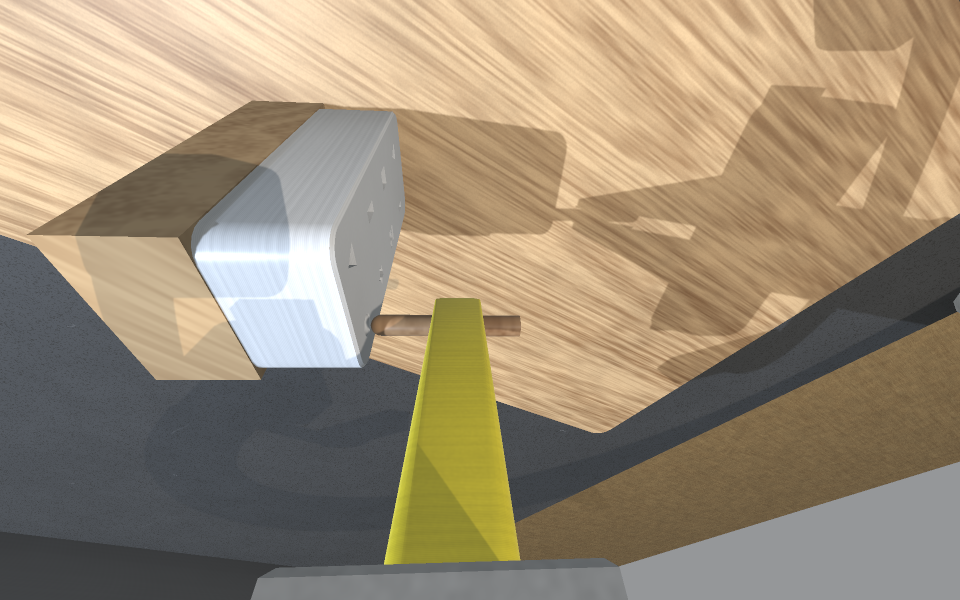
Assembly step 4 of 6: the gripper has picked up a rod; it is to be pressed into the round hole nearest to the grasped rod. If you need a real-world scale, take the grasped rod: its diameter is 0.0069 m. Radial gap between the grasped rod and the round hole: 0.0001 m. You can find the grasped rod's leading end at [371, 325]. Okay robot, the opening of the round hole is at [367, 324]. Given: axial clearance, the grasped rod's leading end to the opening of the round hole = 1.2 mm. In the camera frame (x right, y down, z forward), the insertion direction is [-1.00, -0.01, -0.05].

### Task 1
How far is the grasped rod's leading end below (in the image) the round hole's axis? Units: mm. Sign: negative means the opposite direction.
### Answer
0.0
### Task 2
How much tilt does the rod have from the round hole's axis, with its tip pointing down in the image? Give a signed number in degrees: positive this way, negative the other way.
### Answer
-0.1
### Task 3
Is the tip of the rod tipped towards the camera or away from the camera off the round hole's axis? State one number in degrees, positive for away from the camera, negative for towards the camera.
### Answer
0.0
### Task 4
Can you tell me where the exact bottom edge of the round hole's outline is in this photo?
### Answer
[367, 336]
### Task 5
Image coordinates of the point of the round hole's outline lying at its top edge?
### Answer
[367, 313]
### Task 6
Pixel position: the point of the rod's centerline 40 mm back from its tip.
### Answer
[494, 325]
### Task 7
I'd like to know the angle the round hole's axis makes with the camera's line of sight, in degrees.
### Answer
76.1°
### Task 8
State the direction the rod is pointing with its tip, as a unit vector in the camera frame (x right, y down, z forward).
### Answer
[-1.00, -0.01, -0.05]
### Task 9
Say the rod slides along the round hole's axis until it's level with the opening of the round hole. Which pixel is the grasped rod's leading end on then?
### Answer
[367, 325]
